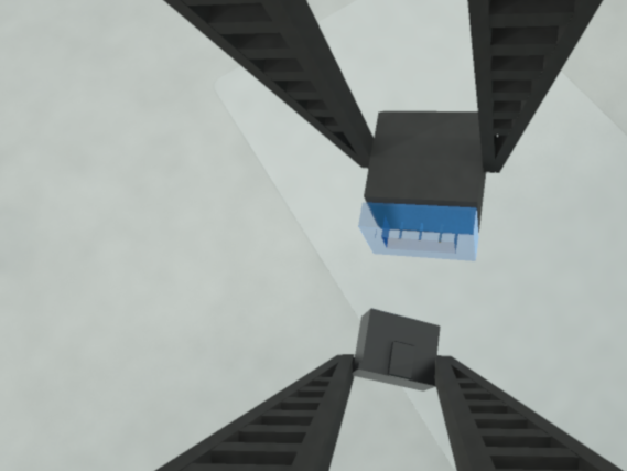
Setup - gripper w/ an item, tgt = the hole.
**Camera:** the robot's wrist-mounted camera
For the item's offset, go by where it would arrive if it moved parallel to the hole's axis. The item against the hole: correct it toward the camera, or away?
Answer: away
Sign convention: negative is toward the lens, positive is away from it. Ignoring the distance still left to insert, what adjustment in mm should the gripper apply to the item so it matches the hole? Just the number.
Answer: 2
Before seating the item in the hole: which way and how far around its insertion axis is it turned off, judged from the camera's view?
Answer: clockwise 30°
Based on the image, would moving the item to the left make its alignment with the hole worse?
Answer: Yes
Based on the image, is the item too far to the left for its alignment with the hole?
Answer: Yes
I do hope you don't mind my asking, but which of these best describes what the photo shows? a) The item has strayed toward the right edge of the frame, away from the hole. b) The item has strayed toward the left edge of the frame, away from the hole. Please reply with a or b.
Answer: b
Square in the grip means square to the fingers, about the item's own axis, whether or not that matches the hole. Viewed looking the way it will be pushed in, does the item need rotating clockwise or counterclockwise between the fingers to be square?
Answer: counterclockwise
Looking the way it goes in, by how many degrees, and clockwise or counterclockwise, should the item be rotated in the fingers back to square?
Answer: It should be rotated 21° counterclockwise back to square.
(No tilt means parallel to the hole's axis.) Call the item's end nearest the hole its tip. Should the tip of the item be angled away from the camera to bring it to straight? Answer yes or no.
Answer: no
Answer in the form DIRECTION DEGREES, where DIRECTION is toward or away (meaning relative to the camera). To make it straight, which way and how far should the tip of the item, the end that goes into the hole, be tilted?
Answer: toward 5
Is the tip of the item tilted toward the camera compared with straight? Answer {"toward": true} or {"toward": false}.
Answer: {"toward": false}
